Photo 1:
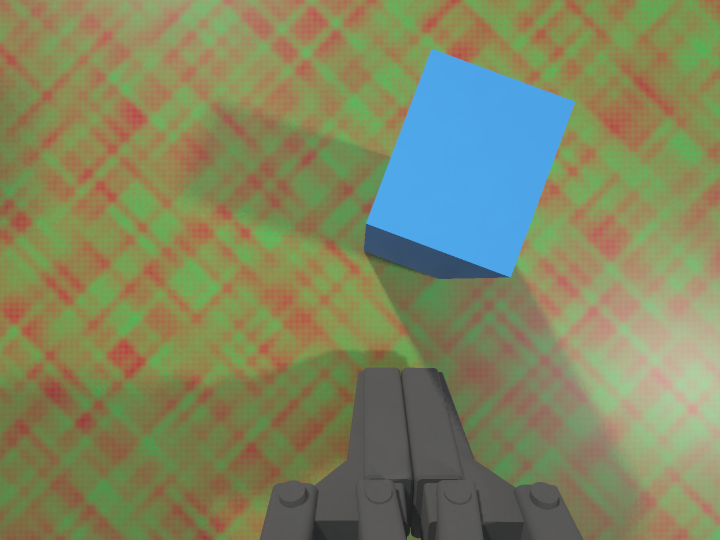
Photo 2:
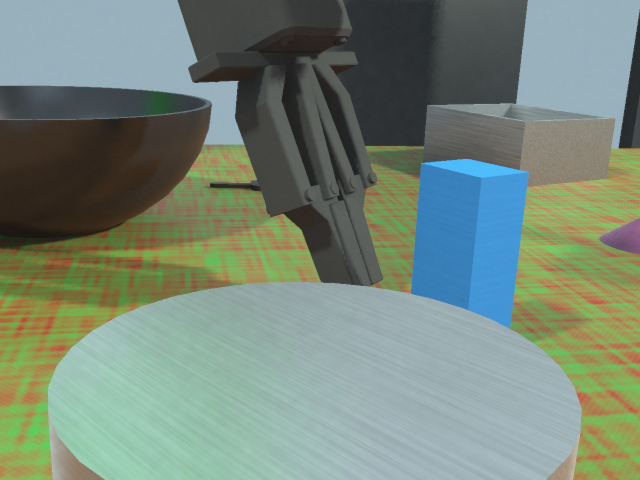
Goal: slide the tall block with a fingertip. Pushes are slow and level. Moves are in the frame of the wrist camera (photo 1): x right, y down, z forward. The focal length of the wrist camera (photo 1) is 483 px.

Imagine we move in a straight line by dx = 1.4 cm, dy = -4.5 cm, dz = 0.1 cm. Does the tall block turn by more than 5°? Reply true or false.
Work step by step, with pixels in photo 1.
The push goes from [399, 393] to [454, 218].
In photo 1, it goes mostly up.
The center of mass is at [436, 199]. Projected to the push's height, it's at [422, 214].
The push's line passes right of the center of mass.
Pushing up, right of the center of mass, turns it counterclockwise.
Answer: true

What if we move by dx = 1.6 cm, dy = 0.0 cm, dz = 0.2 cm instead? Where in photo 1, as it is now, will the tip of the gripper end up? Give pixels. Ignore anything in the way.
[462, 391]

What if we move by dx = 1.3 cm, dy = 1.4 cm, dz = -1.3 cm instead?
[461, 468]

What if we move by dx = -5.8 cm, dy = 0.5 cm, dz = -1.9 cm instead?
[137, 441]

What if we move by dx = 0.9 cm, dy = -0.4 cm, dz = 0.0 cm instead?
[435, 377]

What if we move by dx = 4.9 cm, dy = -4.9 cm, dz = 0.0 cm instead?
[592, 203]
